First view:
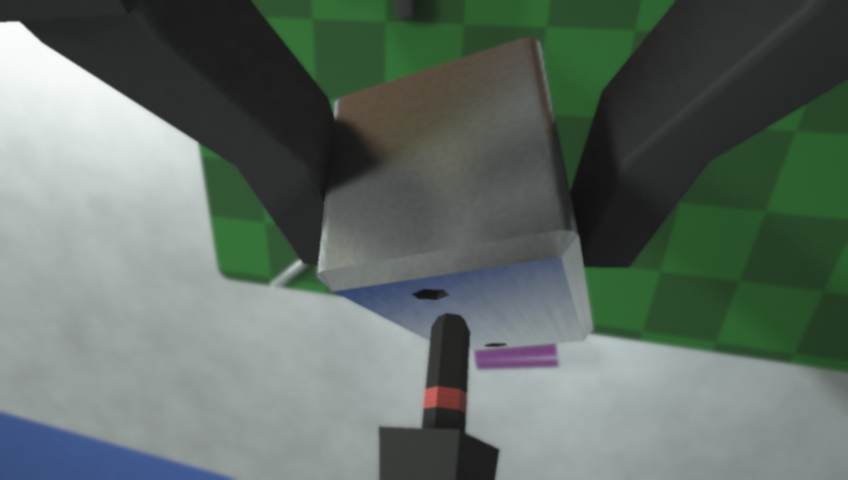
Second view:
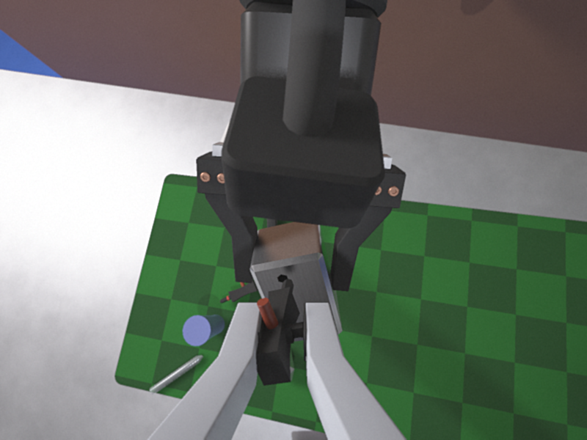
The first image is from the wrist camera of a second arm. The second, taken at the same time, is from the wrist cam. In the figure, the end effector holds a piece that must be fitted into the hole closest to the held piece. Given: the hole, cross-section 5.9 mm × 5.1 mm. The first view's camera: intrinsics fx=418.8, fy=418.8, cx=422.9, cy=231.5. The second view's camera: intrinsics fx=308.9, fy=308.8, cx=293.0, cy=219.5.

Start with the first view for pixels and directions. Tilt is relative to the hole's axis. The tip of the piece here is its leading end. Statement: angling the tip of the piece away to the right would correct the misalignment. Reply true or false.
false
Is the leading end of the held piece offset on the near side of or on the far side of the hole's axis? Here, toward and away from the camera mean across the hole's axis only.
Near side
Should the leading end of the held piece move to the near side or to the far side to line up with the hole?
Far side
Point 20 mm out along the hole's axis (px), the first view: (434, 444)
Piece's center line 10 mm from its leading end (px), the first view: (446, 391)
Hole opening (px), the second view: (282, 278)
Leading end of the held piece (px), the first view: (451, 318)
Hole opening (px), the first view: (430, 294)
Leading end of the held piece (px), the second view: (288, 281)
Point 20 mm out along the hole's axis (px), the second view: (281, 309)
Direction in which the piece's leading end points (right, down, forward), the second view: [0.11, -0.40, 0.91]
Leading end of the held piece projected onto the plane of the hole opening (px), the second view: (288, 276)
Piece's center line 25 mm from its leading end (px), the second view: (281, 317)
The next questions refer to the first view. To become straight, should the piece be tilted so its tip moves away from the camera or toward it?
It should be tilted so its tip moves toward the camera.
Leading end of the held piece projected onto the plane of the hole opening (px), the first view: (450, 290)
